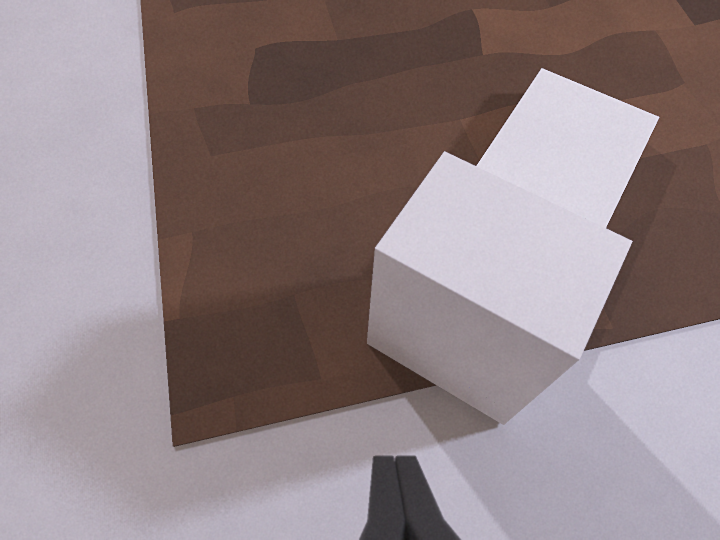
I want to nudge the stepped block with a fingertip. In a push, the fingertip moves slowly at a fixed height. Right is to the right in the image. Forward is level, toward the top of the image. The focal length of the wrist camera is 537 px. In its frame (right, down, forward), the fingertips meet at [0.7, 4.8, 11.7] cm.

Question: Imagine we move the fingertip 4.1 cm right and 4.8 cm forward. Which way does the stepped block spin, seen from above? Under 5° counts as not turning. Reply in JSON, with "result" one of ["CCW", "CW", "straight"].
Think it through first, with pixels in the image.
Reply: The push goes from [394, 491] to [545, 295].
In the image, it goes mostly up.
The center of mass is at [507, 249]. Projected to the push's height, it's at [540, 186].
The push's line passes right of the center of mass.
Pushing up, right of the center of mass, turns it counterclockwise.
Answer: {"result": "CCW"}
